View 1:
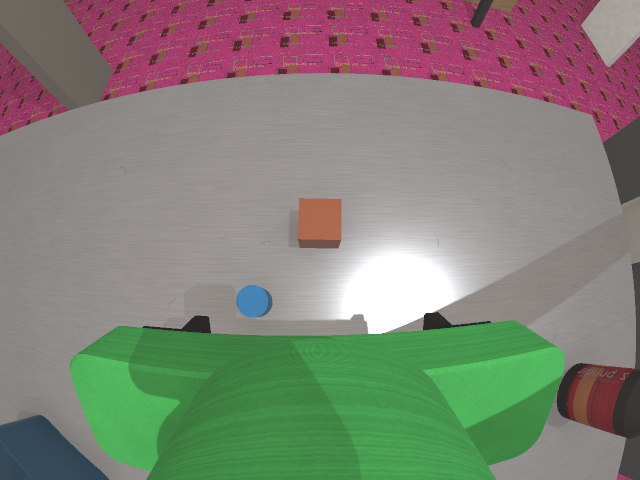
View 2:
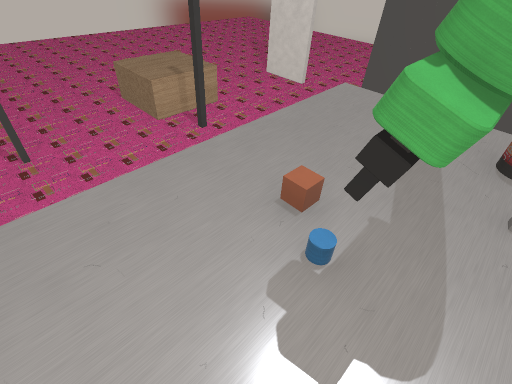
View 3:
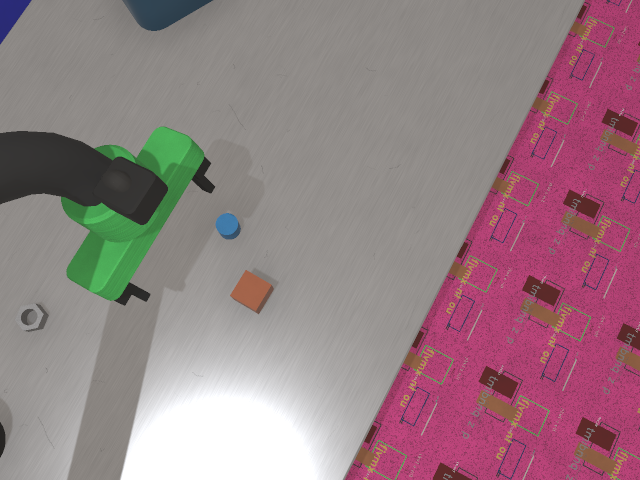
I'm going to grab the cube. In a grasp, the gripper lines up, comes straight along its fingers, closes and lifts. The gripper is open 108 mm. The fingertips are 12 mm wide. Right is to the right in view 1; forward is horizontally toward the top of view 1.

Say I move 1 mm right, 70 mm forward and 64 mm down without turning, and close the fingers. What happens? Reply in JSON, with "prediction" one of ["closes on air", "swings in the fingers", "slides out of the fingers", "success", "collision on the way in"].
{"prediction": "success"}

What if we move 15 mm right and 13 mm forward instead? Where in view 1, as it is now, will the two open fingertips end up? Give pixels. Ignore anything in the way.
(240, 301) and (448, 296)

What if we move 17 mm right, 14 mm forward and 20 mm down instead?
(251, 302) and (437, 297)

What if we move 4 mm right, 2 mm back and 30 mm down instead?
(233, 327) and (412, 324)

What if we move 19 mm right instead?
(246, 327) and (454, 320)

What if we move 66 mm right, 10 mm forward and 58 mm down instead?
(334, 309) and (477, 301)

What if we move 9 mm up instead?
(205, 326) and (428, 323)

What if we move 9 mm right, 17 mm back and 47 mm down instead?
(248, 349) and (412, 345)

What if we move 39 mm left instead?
(147, 320) and (348, 325)
